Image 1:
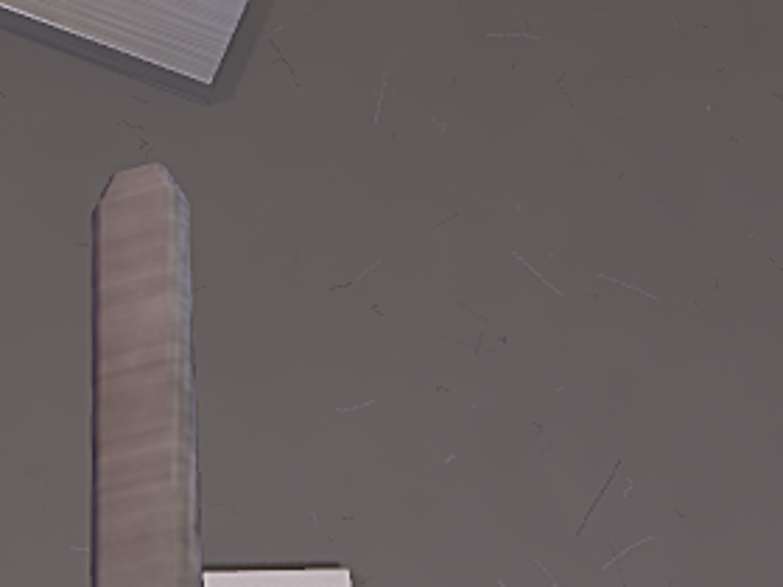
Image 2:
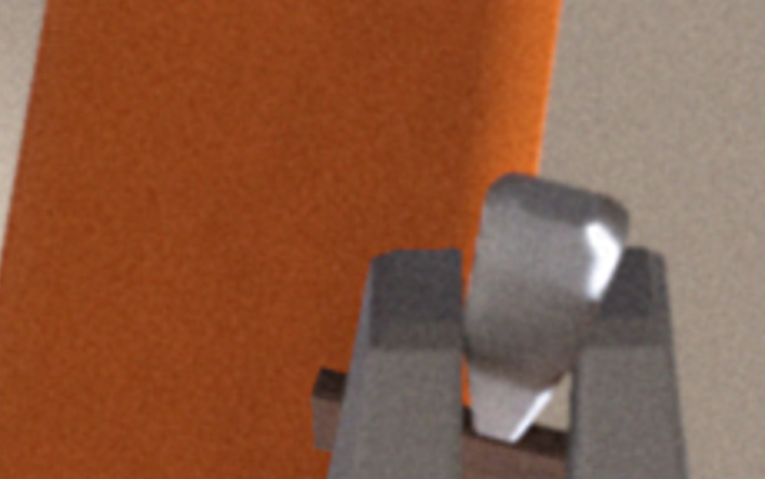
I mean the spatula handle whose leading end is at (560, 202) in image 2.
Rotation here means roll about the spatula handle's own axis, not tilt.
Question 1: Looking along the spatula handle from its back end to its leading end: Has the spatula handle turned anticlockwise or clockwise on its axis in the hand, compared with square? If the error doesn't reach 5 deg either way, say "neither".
Anticlockwise
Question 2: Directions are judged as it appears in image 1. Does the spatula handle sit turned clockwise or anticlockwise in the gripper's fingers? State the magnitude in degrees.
Anticlockwise, 16 deg
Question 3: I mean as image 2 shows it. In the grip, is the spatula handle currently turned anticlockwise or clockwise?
Clockwise
